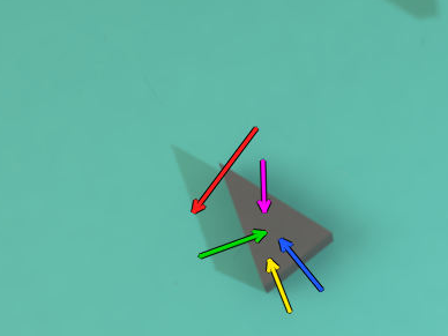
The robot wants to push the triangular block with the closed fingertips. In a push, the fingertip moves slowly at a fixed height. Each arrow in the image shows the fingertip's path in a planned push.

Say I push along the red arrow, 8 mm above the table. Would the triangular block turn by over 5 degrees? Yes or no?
Yes
